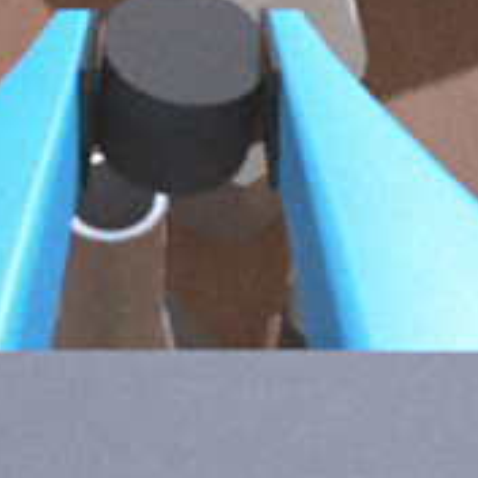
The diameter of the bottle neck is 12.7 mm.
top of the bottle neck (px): (112, 194)
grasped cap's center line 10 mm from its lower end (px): (182, 67)
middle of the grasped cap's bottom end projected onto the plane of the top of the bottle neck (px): (169, 192)
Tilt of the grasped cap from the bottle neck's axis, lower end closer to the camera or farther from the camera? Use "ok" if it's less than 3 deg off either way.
ok
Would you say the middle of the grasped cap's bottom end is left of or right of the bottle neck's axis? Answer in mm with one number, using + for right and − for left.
+6.6
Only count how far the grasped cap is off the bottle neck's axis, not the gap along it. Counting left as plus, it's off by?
-6.6 mm
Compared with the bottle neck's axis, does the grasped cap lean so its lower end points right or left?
left
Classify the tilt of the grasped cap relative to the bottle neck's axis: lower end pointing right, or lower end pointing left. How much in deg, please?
5 deg left
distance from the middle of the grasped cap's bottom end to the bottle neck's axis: 6.6 mm
